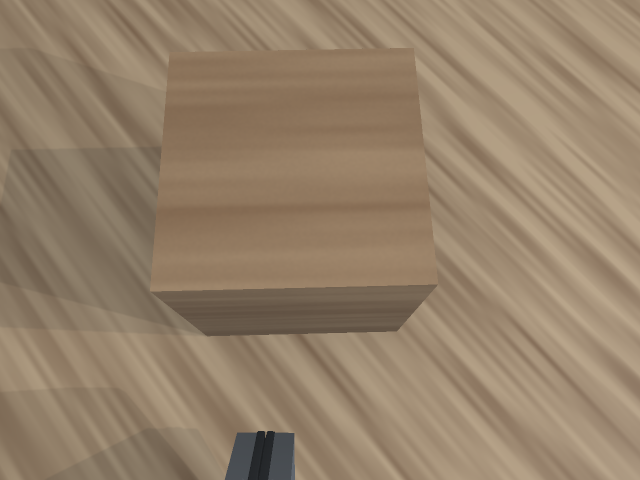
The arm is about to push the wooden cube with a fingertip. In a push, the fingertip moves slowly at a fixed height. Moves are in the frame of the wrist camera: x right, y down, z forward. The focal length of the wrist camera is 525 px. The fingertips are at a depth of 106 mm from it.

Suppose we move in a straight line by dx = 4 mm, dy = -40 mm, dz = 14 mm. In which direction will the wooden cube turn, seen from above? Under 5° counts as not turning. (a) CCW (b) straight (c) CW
b
